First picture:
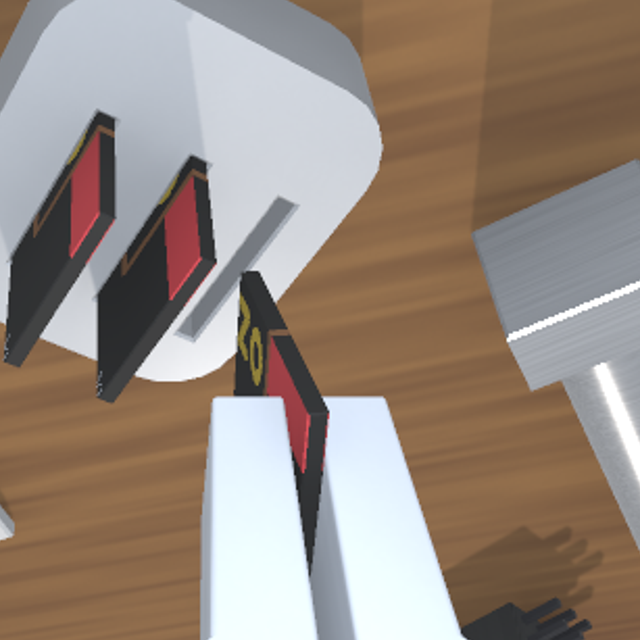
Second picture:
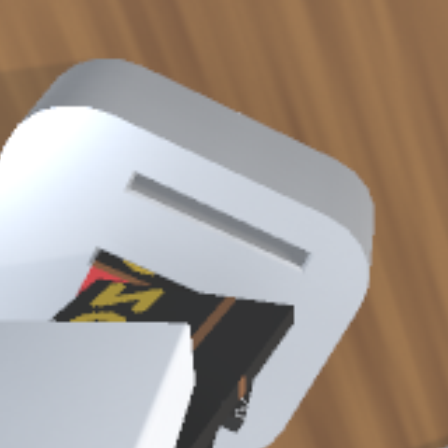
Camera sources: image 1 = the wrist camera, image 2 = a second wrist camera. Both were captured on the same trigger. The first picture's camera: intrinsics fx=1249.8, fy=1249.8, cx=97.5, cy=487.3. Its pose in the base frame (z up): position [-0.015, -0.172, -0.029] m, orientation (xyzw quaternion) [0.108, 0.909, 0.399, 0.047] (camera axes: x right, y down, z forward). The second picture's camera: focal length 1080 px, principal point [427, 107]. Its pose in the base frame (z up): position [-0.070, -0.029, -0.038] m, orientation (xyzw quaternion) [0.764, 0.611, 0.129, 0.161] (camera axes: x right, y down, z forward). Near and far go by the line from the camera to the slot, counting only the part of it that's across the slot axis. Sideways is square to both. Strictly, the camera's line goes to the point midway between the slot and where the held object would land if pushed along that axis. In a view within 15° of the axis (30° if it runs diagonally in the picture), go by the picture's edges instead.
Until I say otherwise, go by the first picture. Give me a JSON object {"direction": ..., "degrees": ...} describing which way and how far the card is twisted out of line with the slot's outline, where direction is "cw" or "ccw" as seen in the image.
{"direction": "ccw", "degrees": 28}

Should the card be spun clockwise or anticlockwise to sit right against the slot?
clockwise

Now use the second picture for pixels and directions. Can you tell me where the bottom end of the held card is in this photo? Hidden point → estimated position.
[194, 299]

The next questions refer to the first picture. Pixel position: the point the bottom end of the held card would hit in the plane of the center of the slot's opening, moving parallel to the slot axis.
[233, 273]

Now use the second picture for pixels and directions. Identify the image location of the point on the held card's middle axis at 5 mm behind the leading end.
[175, 320]

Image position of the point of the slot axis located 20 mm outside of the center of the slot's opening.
[188, 313]

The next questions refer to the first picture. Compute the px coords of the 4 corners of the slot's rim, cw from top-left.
[278, 198], [295, 206], [193, 339], [177, 333]

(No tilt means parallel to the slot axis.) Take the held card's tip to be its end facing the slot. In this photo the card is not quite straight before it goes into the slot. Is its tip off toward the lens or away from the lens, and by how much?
Away from the lens, 12°

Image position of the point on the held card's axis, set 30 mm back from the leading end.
[303, 505]

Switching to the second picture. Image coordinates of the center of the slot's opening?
[220, 223]

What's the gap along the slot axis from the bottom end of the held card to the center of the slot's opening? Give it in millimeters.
17 mm

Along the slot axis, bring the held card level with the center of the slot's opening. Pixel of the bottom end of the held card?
[221, 223]

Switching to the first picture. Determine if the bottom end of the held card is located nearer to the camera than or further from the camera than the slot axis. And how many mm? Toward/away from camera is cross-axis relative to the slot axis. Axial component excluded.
0 mm

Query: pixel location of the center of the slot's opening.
[233, 273]

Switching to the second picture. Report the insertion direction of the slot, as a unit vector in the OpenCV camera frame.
[0.00, -0.40, 0.91]

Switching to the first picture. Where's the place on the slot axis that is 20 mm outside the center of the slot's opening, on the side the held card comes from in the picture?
[246, 377]

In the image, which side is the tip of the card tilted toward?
Left

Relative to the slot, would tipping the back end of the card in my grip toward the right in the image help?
No

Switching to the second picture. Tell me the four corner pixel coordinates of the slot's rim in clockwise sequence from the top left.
[135, 174], [309, 255], [301, 269], [128, 190]

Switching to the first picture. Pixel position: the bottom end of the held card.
[243, 362]

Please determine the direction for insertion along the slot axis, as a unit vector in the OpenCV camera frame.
[0.00, -0.74, 0.68]

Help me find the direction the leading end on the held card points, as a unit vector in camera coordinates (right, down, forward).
[-0.10, -0.56, 0.82]
